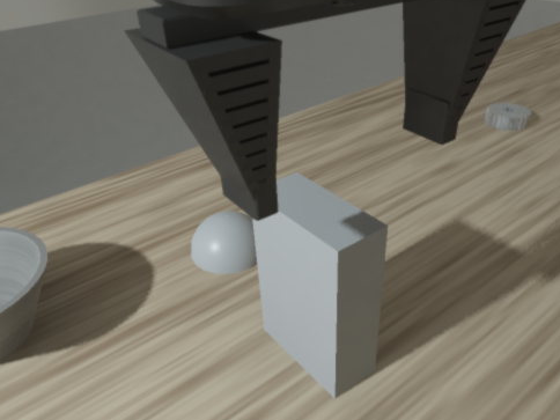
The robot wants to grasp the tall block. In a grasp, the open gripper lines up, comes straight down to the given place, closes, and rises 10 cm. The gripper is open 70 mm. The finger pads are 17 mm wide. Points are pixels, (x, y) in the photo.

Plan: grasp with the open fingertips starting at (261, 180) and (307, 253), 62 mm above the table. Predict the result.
A finger hits the tall block on the way in.
